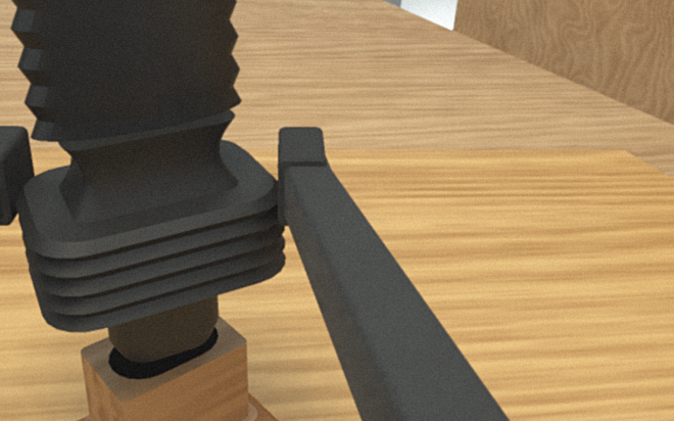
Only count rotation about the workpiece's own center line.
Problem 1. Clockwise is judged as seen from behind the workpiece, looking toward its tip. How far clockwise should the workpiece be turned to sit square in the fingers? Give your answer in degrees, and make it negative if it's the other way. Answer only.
+25.6

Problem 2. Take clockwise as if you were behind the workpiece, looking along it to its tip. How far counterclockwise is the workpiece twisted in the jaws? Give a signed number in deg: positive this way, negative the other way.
+25.6

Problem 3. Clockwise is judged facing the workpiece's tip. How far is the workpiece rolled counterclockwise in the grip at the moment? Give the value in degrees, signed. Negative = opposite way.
-25.6
